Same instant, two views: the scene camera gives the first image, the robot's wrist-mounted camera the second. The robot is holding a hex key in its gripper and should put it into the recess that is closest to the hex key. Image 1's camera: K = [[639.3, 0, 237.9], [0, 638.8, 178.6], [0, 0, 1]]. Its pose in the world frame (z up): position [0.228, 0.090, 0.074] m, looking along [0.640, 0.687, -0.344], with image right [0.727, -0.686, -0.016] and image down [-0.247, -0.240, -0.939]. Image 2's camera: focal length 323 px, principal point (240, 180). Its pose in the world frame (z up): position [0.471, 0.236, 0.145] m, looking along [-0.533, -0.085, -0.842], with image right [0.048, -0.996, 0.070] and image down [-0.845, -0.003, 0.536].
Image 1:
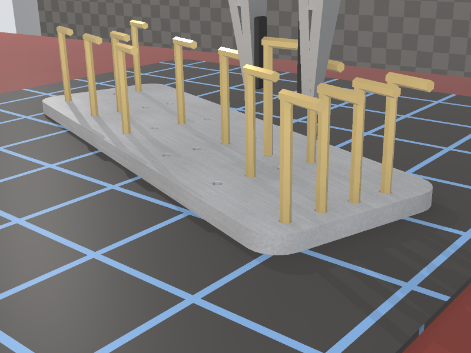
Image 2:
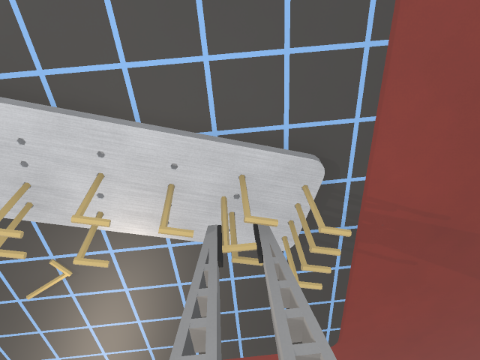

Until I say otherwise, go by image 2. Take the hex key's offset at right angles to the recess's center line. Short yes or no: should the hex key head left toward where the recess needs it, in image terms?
No
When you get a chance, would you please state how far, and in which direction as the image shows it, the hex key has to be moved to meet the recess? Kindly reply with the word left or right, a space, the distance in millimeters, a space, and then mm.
right 7 mm
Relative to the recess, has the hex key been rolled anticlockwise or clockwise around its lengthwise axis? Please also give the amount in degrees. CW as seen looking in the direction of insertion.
Hard to tell from this view: somewhere between 3.0° anticlockwise and 39.0° anticlockwise. I'd look again from closer, or from another side.
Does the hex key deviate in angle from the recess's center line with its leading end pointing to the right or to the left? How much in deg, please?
right, 0.1°
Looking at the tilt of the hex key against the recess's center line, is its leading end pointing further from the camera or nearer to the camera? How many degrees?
further, 0.2°
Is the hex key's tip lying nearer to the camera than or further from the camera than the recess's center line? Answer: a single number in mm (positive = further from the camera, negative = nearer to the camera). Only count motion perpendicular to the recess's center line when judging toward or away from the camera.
-1
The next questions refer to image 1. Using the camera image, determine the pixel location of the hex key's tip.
(268, 155)
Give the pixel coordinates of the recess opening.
(281, 168)
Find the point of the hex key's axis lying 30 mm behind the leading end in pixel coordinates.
(268, 64)
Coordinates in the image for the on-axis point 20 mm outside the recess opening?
(282, 107)
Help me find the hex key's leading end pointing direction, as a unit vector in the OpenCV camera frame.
[0.01, 0.94, 0.34]
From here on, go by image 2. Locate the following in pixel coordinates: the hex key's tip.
(223, 198)
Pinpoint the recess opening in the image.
(236, 196)
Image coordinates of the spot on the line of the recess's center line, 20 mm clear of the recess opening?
(239, 221)
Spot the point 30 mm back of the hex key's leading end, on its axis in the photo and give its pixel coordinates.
(225, 237)
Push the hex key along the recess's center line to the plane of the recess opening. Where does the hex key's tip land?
(223, 195)
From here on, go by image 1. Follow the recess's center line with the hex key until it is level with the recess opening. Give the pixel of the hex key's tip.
(268, 162)
